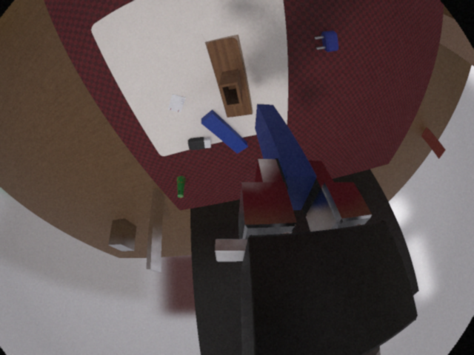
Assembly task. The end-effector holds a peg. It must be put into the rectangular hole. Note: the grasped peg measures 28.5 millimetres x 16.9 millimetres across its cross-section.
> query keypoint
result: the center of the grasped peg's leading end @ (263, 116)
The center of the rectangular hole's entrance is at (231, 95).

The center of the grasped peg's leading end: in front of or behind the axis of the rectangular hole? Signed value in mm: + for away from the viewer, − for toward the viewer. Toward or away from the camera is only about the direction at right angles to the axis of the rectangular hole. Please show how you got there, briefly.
Leading end at (263, 116), rectangular hole at (231, 95)
Gap along the axis ≈ 61.8 mm
Pushed straight in, it lands at (258, 91)
Its miss has a component of 3.1 px toward the viewer
Scale that way ≈ 0.65 px/mm
Offset = 3.1 / 0.65 = 4.8 mm
=> -4.8
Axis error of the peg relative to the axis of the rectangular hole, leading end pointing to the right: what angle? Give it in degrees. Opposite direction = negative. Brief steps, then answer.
Leading end at (263, 116)
50 mm back along its center line: (274, 140)
If it were straight, that would be at (269, 150)
The difference has a component of 4.5 px to the right
At about 1.19 px/mm, that's 4.5 / 1.19 = 3.8 mm
Its rear end leans asin(3.8 / 50) = 4° that way, so its leading end points to the left
=> -4
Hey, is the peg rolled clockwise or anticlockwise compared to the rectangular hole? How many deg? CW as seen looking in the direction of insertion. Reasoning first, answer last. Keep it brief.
Across its leading end, its midline runs from (255, 116) to (271, 117)
Matched to the rectangular hole, that would run from (255, 118) to (271, 115)
So it's rolled about 12° clockwise
=> Clockwise, 12°
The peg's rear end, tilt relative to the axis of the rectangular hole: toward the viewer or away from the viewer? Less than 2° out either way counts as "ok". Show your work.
If it were straight, the peg would be seen about 35° from end-on
It's seen about 25° from end-on
Its rear end leans 35 - 25 = 10° toward the viewer, so its leading end points away from the viewer
=> Toward
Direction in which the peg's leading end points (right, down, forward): [0.00, -0.70, 0.72]
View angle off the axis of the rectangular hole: 27°
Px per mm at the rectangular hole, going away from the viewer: 0.6
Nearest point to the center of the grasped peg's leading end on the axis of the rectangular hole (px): (228, 121)
